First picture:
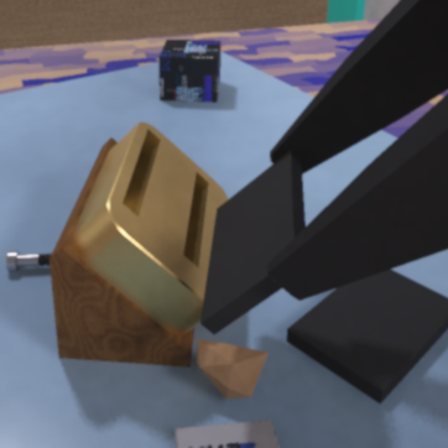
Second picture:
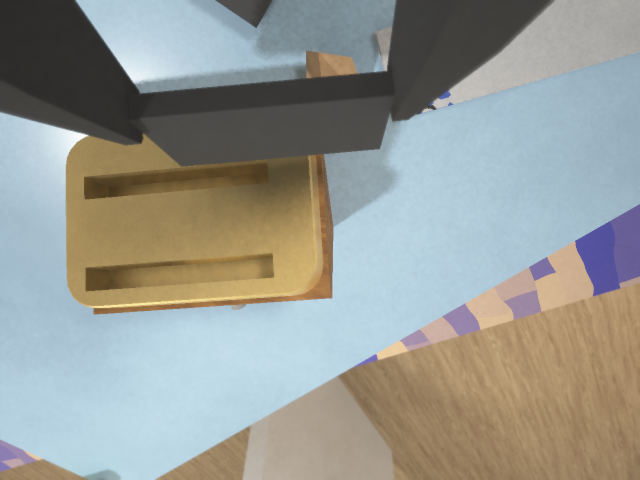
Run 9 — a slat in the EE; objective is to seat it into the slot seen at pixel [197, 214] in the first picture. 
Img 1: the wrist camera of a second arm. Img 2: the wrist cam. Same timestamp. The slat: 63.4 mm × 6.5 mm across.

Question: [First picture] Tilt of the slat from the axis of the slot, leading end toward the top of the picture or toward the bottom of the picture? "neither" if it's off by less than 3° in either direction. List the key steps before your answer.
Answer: Leading end at (215, 264)
30 mm back along its center line: (273, 221)
If it were straight, that would be at (273, 218)
The difference has a component of 2.5 px toward the bottom of the picture
At about 2.87 px/mm, that's 2.5 / 2.87 = 0.9 mm
Its tail end leans asin(0.9 / 30) = 2° that way, so its leading end points toward the top of the picture
Answer: neither
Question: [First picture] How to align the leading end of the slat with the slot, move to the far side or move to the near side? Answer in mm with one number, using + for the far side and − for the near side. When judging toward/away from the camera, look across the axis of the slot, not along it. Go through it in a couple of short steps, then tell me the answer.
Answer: The first picture: leading end at (215, 264), slot at (197, 214)
The second picture: leading end at (279, 148), slot at (174, 179)
Let g be the gap along the axis, d the offset away from the first picture's camera, and s the offset downward in the first picture
s ≈ 19.7 mm
In the first picture it looks -6.7 mm out along the axis: 0.9 g + 0.44 d - 0.02 s = -6.7
In the second picture it looks -22.1 mm out along the axis: 0.43 g + 0.89 d + 0.18 s = -22.1
Solving: g = 9.3 mm, d = -33.3 mm
Answer: +33.3
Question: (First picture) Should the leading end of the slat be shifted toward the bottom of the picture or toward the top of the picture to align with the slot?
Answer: Up
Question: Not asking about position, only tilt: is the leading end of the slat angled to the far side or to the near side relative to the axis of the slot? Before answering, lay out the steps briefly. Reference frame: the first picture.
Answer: Leading end at (215, 264)
30 mm back along its center line: (273, 221)
If it were straight, that would be at (273, 218)
The difference has a component of 2.0 px to the near side
At about 1.02 px/mm, that's 2.0 / 1.02 = 2.0 mm
Its tail end leans asin(2.0 / 30) = 4° that way, so its leading end points to the far side
Answer: Far side
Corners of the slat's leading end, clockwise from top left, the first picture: (216, 208), (227, 218), (213, 335), (199, 324)
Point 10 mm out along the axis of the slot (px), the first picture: (213, 201)
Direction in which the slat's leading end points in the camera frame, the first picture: [-0.67, 0.63, 0.38]
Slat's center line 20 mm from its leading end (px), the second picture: (271, 127)
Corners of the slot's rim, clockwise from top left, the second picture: (83, 176), (267, 159), (268, 183), (84, 199)
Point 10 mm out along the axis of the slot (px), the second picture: (162, 172)
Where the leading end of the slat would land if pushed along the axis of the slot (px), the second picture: (284, 156)
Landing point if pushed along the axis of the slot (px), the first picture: (198, 278)
